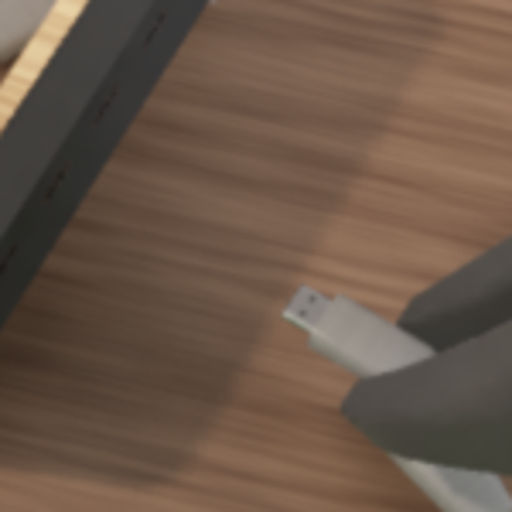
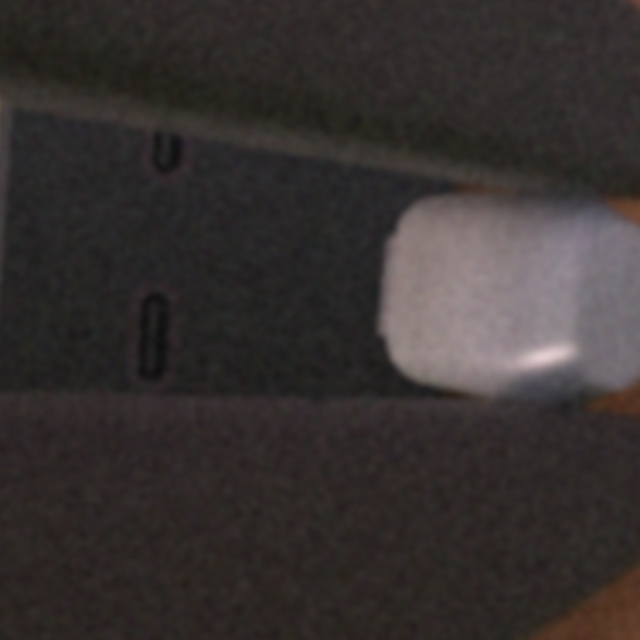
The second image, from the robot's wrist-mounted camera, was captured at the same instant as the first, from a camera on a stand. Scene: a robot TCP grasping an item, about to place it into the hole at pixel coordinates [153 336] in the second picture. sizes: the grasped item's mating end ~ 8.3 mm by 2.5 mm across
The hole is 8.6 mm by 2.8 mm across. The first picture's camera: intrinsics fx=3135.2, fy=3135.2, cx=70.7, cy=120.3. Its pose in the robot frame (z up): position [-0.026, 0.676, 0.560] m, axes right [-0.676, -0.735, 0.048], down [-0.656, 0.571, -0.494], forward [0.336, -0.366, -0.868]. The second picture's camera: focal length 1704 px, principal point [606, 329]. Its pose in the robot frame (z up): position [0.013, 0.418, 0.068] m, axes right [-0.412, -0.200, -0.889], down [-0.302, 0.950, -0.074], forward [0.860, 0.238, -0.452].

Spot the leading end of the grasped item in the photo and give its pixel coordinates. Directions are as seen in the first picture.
[291, 300]
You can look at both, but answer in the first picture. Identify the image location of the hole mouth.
[56, 182]
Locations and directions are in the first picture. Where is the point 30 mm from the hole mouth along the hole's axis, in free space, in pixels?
[194, 253]
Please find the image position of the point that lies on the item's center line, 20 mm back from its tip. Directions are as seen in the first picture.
[381, 354]
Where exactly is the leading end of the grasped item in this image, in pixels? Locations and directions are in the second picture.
[398, 285]
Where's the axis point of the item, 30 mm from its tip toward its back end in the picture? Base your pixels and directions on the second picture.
[592, 303]
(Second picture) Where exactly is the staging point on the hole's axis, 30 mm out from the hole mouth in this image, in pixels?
[236, 332]
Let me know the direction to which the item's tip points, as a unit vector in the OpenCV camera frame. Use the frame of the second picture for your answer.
[-0.46, -0.05, 0.88]
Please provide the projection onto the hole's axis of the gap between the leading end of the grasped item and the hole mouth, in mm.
49.6 mm
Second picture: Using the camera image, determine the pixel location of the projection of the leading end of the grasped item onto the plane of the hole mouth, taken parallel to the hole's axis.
[220, 305]
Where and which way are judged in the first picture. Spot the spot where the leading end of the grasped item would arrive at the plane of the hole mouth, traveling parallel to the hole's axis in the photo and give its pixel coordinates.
[63, 183]
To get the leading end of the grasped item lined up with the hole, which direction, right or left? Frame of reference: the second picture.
Left
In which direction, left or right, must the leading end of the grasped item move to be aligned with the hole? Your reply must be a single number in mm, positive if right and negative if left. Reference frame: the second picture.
-6.4
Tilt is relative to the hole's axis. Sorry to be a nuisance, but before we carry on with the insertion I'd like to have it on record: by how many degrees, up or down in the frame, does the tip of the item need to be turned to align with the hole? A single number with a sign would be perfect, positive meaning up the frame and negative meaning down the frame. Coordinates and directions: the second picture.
-4°
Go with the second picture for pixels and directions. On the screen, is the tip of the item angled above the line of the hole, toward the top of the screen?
Yes
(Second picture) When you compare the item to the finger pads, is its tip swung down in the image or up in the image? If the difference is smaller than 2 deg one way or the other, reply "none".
none
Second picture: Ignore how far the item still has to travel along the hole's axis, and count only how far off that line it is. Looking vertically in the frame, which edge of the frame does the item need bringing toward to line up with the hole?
The bottom edge
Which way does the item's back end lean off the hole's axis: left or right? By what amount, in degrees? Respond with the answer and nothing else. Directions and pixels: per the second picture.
Right, 1 deg
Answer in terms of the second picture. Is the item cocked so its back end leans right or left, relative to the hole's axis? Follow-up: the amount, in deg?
Right, 1 deg
